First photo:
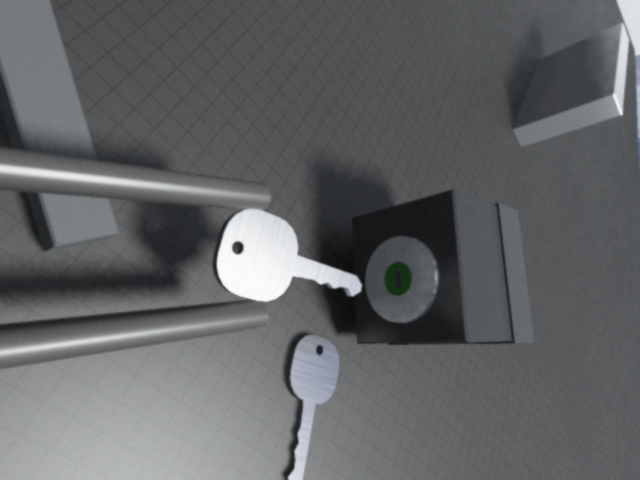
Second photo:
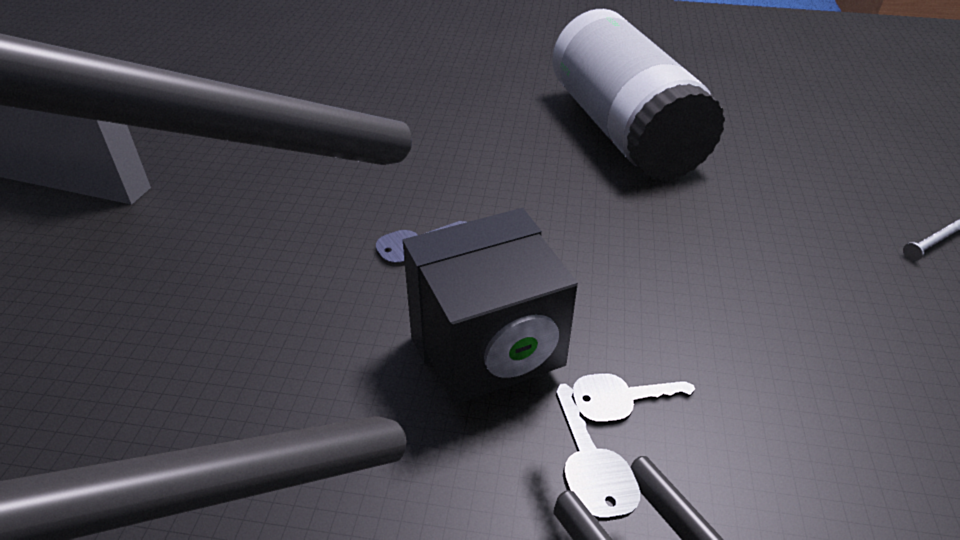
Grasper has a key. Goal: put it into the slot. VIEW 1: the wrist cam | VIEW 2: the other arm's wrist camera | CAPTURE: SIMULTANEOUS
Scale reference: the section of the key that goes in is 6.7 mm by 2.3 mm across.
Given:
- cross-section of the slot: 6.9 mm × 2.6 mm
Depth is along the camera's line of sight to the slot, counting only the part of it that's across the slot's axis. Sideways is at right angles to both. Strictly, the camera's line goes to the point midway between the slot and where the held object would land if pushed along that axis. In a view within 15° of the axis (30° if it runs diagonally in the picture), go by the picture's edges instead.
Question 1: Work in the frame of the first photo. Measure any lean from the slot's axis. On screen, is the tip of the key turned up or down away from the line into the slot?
down
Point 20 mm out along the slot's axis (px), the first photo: (361, 274)
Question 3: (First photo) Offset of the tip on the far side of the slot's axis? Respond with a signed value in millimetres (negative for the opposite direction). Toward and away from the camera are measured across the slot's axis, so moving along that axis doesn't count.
-1
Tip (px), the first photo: (358, 288)
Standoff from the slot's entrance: 22 mm
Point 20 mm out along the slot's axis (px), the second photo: (547, 386)
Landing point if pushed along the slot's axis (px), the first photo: (399, 291)
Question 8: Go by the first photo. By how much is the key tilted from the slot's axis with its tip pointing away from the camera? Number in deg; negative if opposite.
-5
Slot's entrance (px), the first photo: (397, 278)
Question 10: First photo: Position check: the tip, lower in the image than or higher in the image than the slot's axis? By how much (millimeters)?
5 mm lower
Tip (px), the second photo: (562, 386)
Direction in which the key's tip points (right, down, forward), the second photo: [-0.25, -0.68, 0.69]
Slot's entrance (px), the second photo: (523, 348)
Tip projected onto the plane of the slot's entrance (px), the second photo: (534, 344)
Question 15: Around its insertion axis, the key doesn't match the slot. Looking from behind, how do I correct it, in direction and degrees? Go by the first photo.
Counter-clockwise by 10°
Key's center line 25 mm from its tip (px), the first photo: (299, 268)
